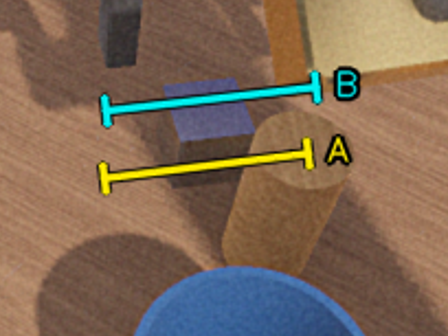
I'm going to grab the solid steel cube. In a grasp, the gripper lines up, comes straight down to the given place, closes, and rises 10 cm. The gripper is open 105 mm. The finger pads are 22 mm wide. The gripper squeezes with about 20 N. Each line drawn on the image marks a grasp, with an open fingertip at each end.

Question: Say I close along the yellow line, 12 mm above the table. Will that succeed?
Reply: Yes.
